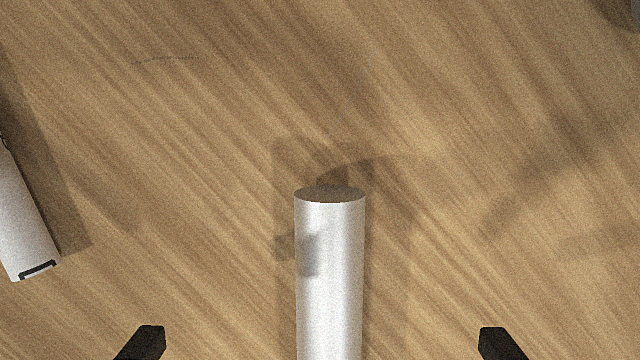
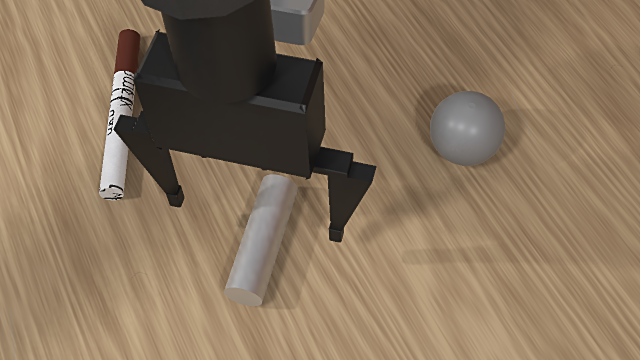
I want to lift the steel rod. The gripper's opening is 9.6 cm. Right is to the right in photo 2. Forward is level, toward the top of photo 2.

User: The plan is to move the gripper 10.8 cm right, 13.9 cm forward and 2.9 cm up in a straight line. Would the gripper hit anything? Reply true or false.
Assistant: false
